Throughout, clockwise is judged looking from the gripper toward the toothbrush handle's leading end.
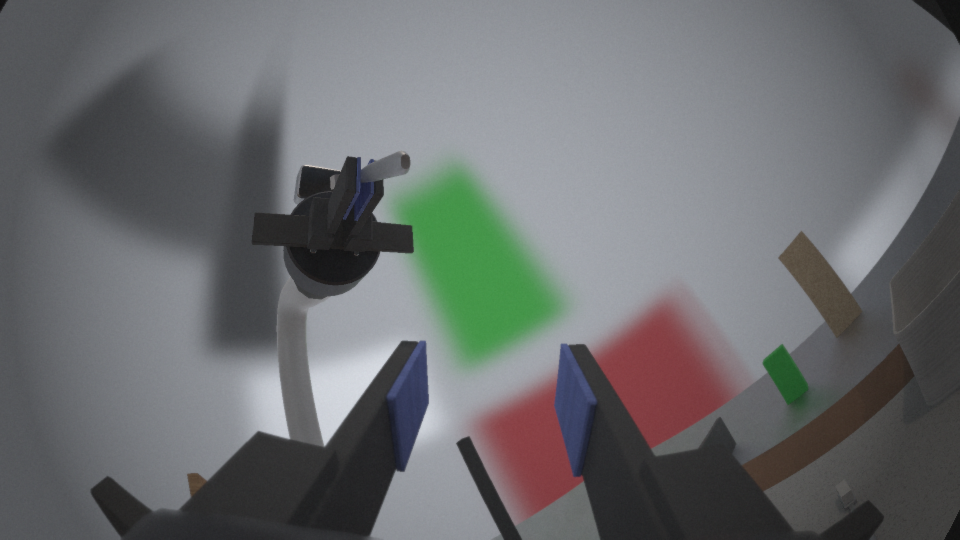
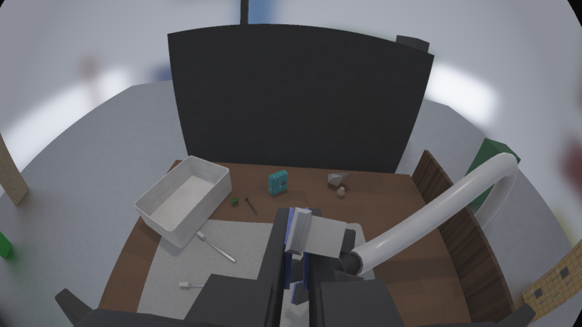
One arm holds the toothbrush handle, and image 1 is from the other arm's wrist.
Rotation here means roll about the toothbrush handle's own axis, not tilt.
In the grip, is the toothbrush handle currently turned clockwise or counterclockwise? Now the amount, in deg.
Clockwise, 12°

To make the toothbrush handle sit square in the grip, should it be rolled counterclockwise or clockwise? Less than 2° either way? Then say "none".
Counterclockwise
